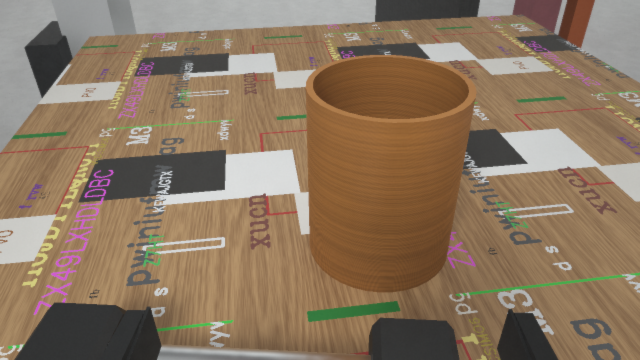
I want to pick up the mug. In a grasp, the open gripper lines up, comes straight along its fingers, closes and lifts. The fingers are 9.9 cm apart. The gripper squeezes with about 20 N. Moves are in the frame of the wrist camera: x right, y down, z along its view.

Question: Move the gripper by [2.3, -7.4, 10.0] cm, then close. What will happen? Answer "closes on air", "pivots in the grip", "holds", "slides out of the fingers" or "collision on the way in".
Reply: holds

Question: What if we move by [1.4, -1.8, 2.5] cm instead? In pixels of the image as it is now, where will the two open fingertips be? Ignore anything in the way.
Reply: [220, 252] and [515, 254]

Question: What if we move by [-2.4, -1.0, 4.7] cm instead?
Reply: [134, 263] and [393, 264]
